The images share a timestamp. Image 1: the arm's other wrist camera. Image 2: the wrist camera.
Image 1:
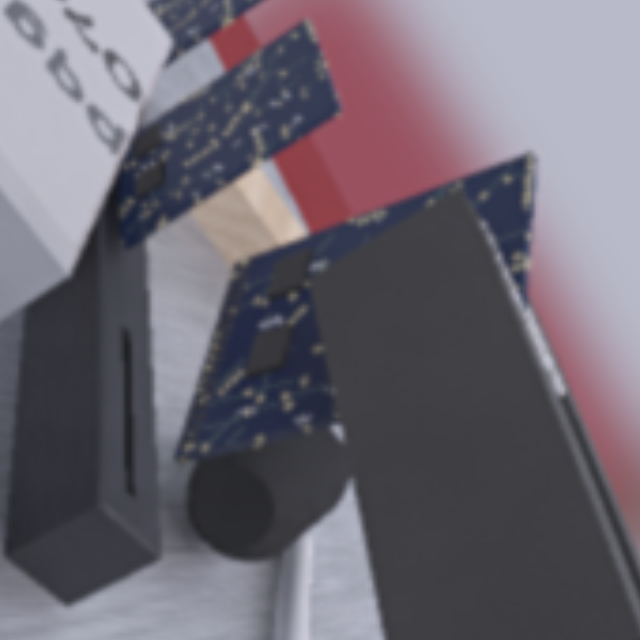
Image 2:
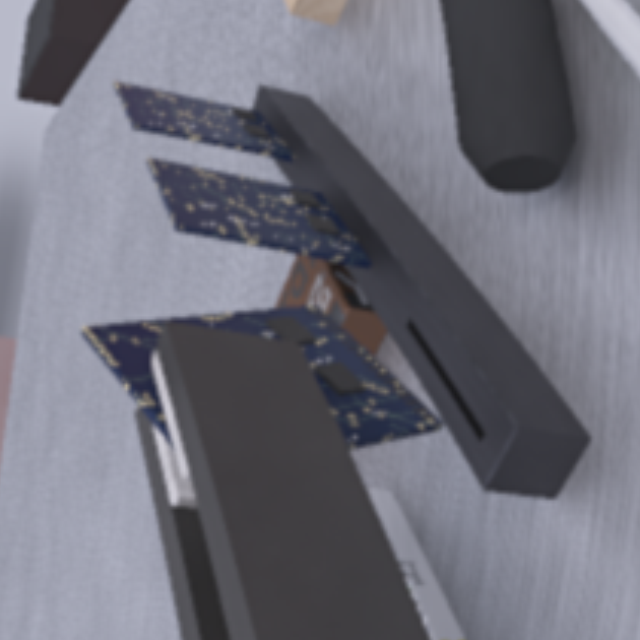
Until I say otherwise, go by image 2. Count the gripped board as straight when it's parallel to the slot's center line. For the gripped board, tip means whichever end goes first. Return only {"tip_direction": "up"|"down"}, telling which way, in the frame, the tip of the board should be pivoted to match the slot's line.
{"tip_direction": "down"}

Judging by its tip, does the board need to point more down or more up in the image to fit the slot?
down

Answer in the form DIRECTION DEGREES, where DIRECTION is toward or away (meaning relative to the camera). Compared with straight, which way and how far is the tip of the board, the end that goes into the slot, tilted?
away 18
